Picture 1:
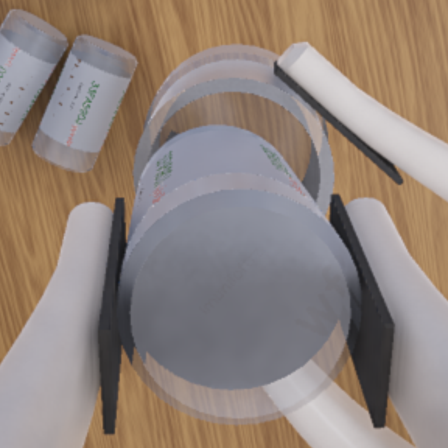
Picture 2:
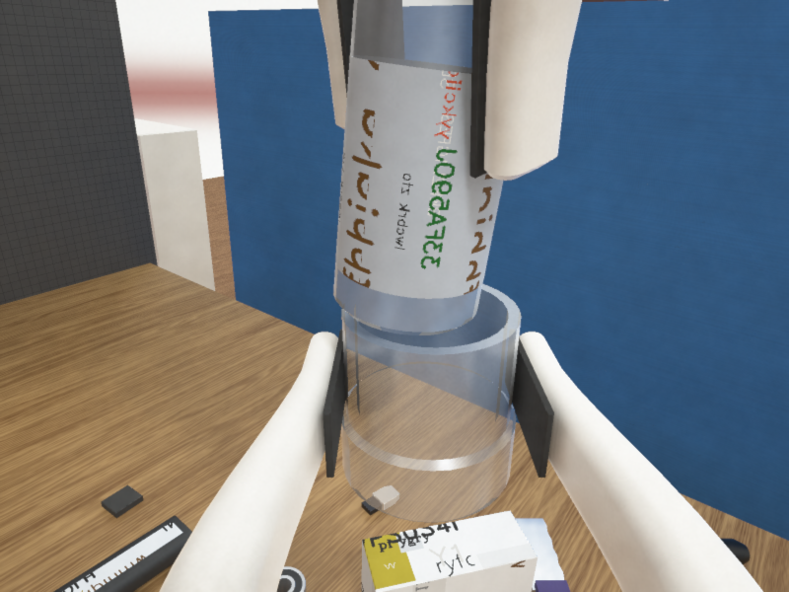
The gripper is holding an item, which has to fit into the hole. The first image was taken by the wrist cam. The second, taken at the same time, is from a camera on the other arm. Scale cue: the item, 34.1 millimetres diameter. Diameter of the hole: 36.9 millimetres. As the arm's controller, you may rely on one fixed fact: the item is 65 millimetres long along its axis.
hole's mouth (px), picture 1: (233,177)
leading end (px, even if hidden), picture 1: (216,203)
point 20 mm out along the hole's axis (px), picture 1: (231,205)
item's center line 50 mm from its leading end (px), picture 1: (232,278)
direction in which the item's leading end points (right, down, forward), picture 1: [-0.03, -0.14, 0.99]
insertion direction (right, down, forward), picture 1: [0.06, -0.21, 0.98]
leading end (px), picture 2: (404,303)
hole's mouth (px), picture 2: (430,309)
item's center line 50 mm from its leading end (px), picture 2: (434,78)
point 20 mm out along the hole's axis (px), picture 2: (433,229)
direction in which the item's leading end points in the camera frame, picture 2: [-0.11, 0.90, 0.43]
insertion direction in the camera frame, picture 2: [0.00, 0.91, 0.42]
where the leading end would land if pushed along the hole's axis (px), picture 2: (404,310)
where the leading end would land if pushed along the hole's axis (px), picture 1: (216,200)

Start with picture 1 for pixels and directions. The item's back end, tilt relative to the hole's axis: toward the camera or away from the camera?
toward

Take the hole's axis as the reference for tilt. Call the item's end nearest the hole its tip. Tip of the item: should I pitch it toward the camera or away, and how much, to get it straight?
Toward, 5°

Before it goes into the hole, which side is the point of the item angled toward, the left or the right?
It's angled toward the left.

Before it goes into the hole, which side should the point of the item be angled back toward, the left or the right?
It should be angled back toward the right.

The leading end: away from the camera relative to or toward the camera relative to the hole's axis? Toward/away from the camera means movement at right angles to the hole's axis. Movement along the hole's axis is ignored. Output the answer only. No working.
away

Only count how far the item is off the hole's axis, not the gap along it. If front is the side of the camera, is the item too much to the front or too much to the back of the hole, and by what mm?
Too much to the back, 5.5 mm.

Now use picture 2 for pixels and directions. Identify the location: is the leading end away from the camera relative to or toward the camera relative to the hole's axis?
toward
